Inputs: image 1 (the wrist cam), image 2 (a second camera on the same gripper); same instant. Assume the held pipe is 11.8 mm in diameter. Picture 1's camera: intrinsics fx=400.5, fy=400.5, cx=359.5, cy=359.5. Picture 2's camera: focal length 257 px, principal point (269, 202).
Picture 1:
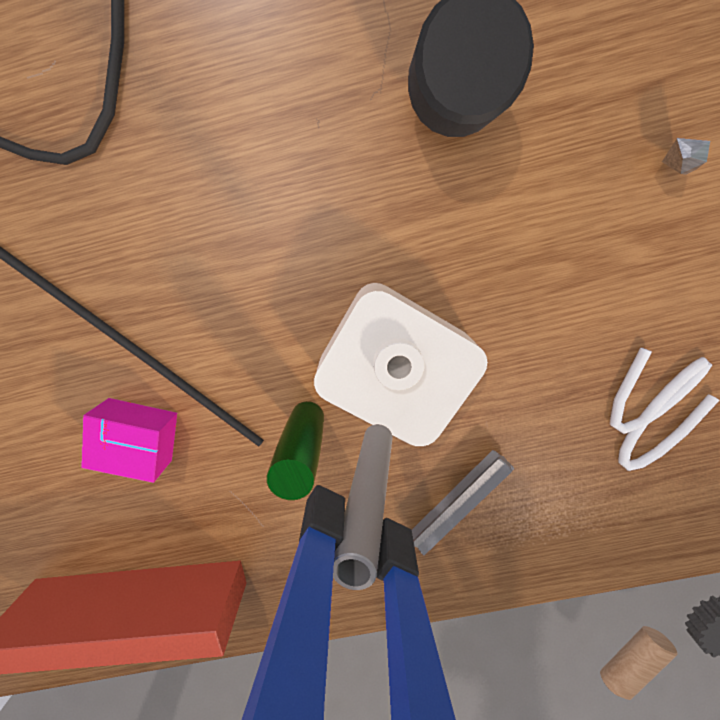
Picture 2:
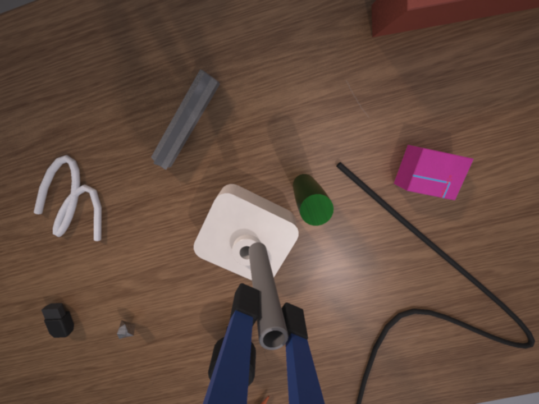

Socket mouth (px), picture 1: (399, 367)
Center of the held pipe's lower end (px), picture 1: (378, 436)
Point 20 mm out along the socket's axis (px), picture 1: (403, 382)
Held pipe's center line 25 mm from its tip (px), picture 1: (372, 470)
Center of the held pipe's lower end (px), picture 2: (257, 250)
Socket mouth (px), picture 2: (246, 252)
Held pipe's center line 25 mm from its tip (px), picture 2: (261, 272)
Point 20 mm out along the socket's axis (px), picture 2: (244, 266)
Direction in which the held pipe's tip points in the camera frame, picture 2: [-0.13, -0.32, 0.94]
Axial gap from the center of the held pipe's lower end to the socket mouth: 32 mm
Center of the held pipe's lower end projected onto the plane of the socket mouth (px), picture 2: (259, 229)
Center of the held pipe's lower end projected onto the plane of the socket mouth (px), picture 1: (375, 404)
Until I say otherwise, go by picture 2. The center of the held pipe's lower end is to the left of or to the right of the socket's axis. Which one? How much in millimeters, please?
7 mm right
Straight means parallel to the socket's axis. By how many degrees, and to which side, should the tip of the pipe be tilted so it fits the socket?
8° to the right
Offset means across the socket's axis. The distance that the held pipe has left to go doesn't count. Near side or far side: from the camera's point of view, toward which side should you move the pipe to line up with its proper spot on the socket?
Far side
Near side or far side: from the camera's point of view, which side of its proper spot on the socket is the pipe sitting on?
Near side
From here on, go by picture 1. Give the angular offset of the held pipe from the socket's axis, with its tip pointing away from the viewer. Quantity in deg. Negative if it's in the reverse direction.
2
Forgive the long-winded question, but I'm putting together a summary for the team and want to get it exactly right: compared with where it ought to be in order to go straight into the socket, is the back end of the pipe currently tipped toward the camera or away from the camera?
Toward
